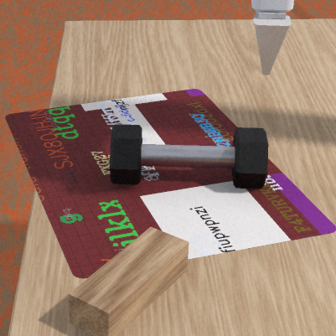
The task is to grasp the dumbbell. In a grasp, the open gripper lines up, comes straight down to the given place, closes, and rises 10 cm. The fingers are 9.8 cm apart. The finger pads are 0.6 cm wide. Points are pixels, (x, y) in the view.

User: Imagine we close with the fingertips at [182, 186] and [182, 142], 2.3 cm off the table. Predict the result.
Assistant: It's held firmly, and lifts cleanly.
